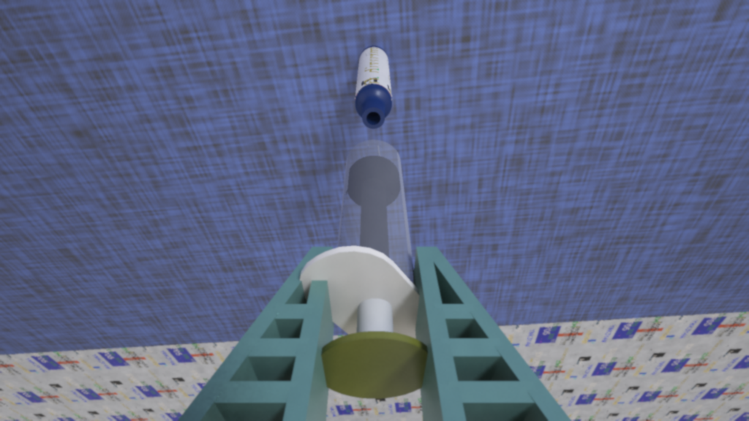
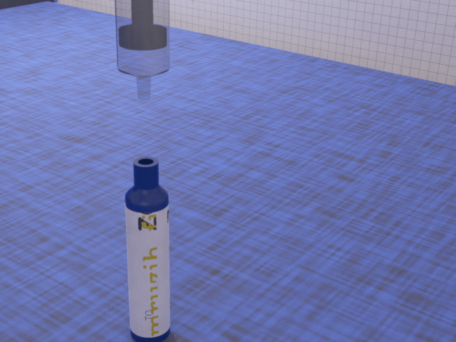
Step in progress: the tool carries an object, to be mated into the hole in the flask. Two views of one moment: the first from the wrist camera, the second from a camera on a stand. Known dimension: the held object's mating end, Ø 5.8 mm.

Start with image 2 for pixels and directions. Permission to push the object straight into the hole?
Yes. It's lined up and straight, so slide it straight in.

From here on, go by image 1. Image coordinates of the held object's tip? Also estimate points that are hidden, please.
[373, 147]

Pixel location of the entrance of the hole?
[373, 118]

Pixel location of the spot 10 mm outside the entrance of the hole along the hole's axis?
[373, 128]

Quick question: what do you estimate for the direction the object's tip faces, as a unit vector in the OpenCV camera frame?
[-0.01, -0.63, 0.78]

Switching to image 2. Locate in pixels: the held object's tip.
[144, 98]

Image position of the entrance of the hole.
[145, 161]

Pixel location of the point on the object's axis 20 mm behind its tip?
[143, 48]

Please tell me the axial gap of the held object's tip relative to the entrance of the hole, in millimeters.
27.4

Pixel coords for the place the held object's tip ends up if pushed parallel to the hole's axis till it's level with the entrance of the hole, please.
[145, 161]

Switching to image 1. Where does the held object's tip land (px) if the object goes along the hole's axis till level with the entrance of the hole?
[373, 118]

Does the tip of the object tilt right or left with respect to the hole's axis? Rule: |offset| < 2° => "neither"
neither

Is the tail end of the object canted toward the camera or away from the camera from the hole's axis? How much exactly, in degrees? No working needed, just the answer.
0°
